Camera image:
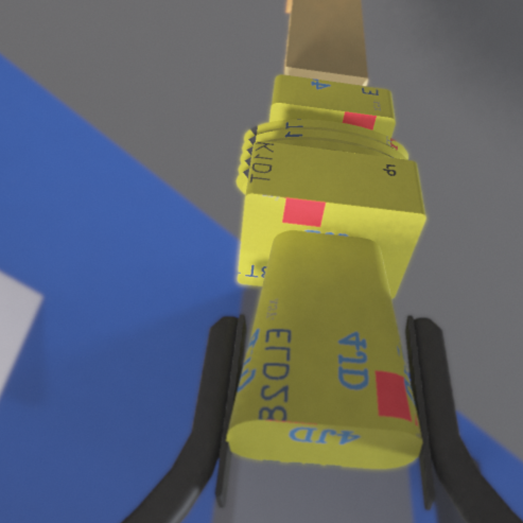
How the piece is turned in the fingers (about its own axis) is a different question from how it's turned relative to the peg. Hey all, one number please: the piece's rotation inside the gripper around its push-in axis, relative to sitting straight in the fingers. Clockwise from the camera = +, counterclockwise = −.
9°

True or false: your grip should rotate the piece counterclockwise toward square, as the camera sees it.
True

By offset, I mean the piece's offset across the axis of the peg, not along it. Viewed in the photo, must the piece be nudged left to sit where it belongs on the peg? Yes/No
Yes

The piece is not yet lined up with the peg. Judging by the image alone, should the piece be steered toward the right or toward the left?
Toward the left

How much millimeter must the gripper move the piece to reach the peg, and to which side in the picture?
1 mm to the left
